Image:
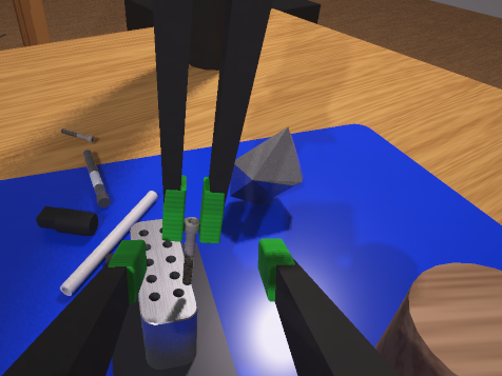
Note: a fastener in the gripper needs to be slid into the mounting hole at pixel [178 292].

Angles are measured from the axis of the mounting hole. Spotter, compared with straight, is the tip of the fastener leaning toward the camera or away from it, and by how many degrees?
Toward the camera, 5.6°
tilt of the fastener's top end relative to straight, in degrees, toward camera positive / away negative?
-5.6°
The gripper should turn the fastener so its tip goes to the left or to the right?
So the tip goes to the right.
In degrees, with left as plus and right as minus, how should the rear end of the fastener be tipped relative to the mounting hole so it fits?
+3.9°
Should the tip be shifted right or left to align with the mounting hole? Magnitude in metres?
0.004 m left
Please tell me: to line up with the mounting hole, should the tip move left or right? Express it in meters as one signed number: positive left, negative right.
0.004
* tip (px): (186, 282)
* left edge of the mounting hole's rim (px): (172, 293)
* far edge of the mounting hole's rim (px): (178, 288)
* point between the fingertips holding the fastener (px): (190, 234)
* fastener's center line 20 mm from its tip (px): (189, 252)
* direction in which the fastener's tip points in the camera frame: [-0.10, 0.81, 0.58]
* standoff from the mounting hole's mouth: 0.008 m
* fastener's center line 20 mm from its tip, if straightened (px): (186, 255)
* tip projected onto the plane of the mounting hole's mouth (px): (187, 292)
